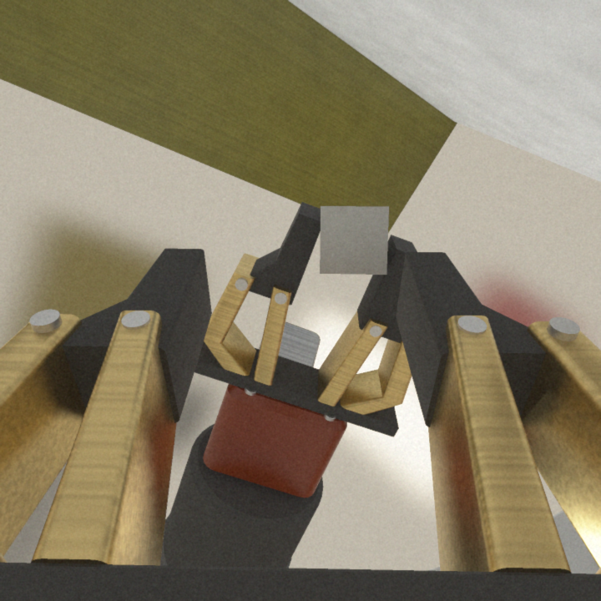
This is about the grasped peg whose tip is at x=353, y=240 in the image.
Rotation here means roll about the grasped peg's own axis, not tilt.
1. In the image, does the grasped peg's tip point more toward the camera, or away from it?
Toward

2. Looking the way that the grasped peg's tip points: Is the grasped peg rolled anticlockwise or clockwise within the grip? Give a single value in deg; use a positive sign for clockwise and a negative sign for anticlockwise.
+19
